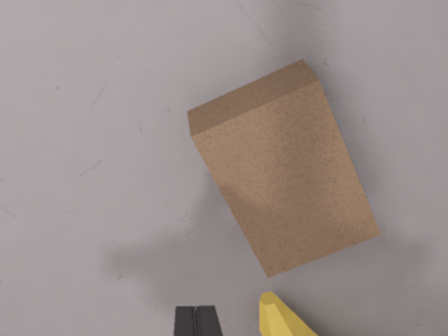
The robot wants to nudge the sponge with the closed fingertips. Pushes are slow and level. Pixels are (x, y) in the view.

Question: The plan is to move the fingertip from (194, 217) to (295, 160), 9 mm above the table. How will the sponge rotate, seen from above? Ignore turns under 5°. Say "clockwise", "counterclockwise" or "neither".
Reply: neither

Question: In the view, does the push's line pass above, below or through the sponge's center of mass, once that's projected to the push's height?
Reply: Through it

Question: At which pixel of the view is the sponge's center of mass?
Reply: (284, 173)

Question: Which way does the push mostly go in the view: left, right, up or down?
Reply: right
